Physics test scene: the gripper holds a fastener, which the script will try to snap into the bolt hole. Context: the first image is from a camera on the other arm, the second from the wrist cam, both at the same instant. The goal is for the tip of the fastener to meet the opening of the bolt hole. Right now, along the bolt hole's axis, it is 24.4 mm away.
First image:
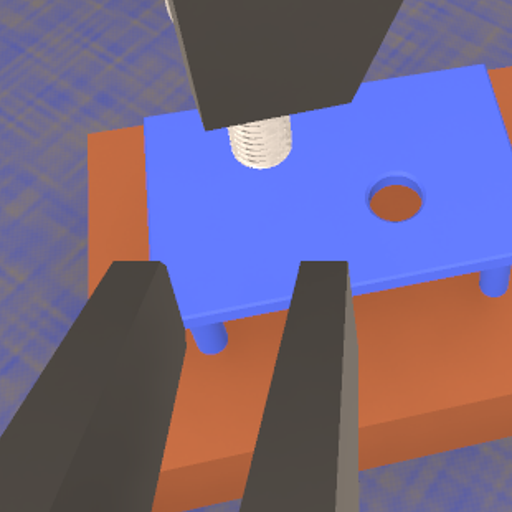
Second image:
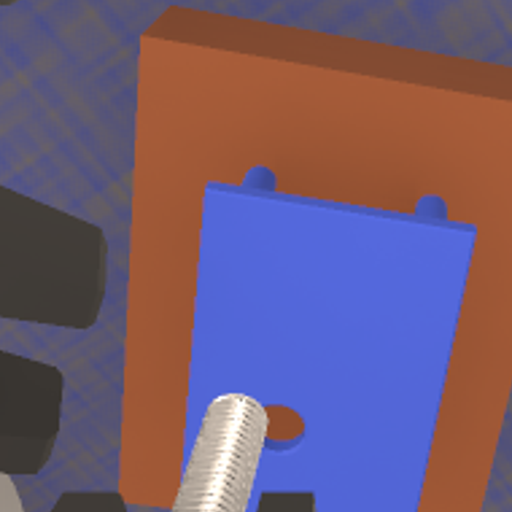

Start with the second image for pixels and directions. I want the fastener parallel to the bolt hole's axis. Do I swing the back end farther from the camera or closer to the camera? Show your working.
Leading end at [237, 417]
10 mm back along its center line: [222, 467]
If it were straight, that would be at [224, 464]
The difference has a component of 2.8 px farther from the camera
At about 6.84 px/mm, that's 2.8 / 6.84 = 0.4 mm
Its back end leans asin(0.4 / 10) = 2° that way, so its leading end points closer to the camera
Answer: Closer
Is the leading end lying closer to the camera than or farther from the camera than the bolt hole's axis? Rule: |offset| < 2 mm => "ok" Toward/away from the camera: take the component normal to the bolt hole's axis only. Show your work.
The second image: leading end at [237, 417], bolt hole at [277, 430]
The first image: leading end at [262, 145], bolt hole at [395, 196]
Let g be the gap along the axis, d the offset away from the second image's camera, and s the offset to the right in the second image
s ≈ -5.7 mm
In the second image it looks -0.5 mm out along the axis: 0.57 g + 0.82 d + 0.02 s = -0.5
In the first image it looks -17.2 mm across the axis (right is positive): 1.0 d - 0.05 s = -17.2
Solving: g = 24.5 mm, d = -17.5 mm
Answer: Closer
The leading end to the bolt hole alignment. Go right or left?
Right
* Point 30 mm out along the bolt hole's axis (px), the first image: [390, 74]
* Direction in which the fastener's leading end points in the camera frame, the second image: [0.00, -0.51, 0.86]
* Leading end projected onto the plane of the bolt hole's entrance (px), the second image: [263, 325]
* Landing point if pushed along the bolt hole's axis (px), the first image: [283, 238]
